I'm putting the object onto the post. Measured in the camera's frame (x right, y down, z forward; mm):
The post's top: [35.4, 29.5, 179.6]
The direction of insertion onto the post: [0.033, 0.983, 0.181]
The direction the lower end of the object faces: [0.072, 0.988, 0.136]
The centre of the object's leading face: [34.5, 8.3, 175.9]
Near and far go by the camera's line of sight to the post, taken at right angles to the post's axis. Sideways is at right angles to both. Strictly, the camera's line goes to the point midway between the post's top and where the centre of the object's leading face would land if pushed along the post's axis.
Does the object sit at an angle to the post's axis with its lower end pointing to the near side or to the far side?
Near side

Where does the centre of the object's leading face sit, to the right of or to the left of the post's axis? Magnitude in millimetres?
Left, 0.2 mm

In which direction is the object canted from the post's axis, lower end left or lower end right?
Right

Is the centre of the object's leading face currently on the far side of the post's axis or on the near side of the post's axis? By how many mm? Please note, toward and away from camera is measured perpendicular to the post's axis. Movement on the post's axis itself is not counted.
Far side, 0.2 mm
